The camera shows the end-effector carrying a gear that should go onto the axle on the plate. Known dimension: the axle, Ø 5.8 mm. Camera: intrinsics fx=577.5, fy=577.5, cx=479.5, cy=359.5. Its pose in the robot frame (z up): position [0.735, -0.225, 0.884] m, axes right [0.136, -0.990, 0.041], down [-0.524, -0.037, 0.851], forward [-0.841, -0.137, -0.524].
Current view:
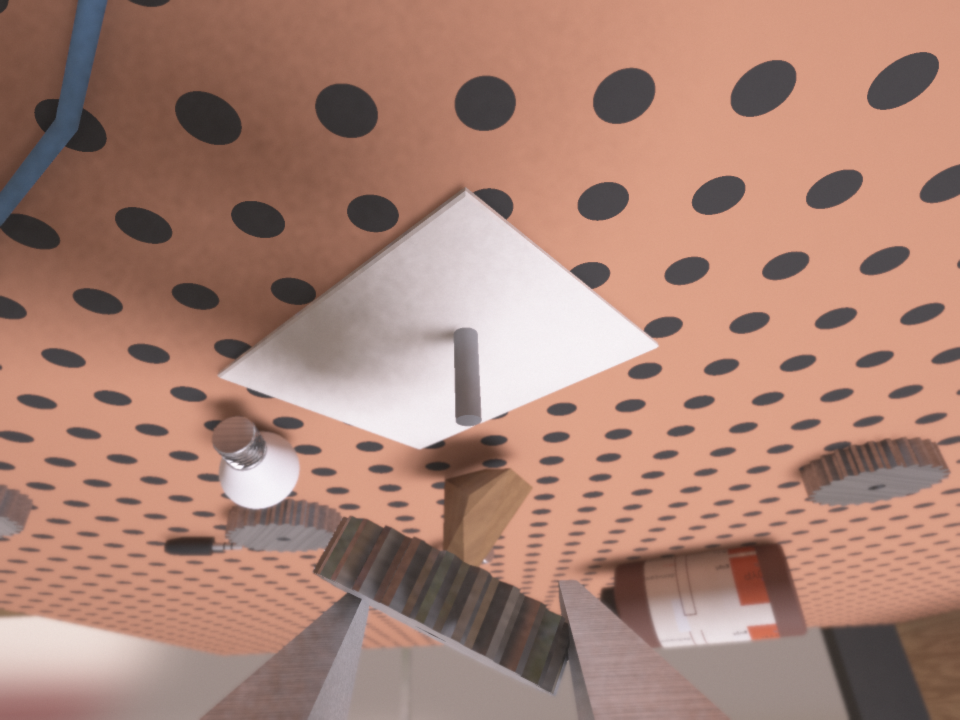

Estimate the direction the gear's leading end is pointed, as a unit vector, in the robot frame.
[0.10, -0.44, -0.89]

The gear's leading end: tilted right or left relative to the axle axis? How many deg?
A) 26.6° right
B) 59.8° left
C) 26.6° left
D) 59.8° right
A

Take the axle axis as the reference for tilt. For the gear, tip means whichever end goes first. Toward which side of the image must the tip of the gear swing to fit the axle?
Left

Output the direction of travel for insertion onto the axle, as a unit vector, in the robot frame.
[0.00, 0.00, -1.00]

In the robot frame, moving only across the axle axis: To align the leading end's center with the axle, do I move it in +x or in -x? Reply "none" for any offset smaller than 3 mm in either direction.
none

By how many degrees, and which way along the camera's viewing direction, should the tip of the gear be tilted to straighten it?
3.0° away from the camera

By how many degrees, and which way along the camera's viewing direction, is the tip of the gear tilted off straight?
3.0° toward the camera

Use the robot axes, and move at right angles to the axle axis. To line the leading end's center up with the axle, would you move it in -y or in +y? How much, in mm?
-y, 3.4 mm

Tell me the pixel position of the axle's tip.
(468, 420)

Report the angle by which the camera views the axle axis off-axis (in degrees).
64.4°

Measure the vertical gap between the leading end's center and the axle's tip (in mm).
32.3 mm

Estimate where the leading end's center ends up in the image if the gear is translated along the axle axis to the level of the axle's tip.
(452, 421)

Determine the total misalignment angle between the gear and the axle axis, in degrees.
26.7°
